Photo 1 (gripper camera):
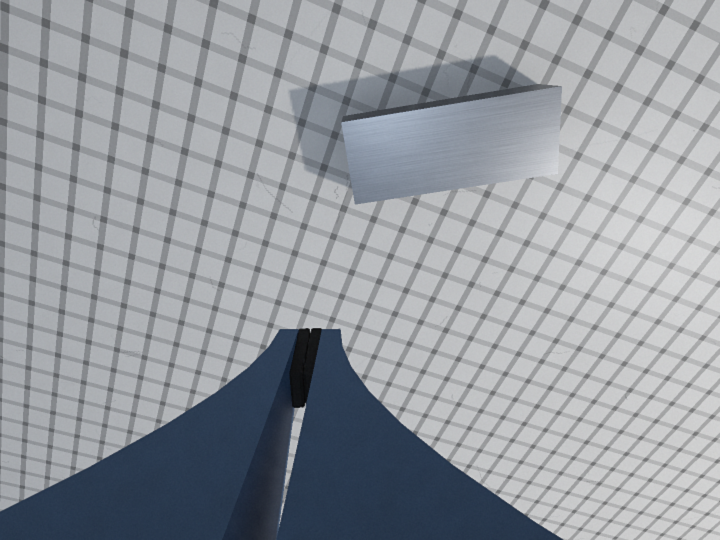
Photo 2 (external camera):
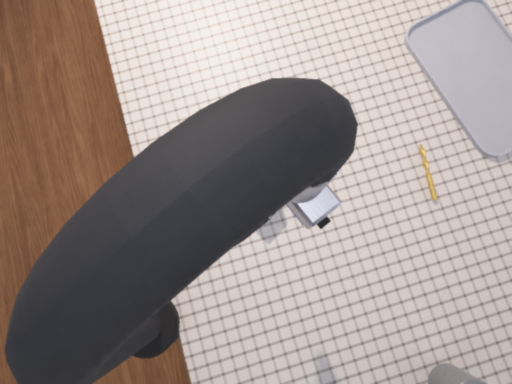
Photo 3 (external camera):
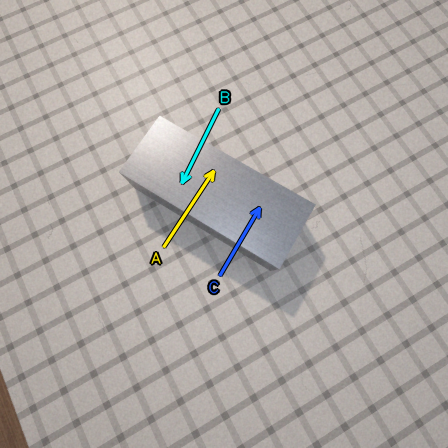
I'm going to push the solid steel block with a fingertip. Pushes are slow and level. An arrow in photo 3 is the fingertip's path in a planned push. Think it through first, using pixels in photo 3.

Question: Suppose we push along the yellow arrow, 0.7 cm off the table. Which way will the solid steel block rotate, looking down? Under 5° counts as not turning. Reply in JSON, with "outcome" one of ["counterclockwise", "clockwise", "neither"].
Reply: Center of mass: (216, 195)
Path: (164, 246) to (213, 171)
Looking along the push, its line passes 1.2 cm left of the center of mass.
Pushing on the left turns it clockwise.
Answer: {"outcome": "clockwise"}
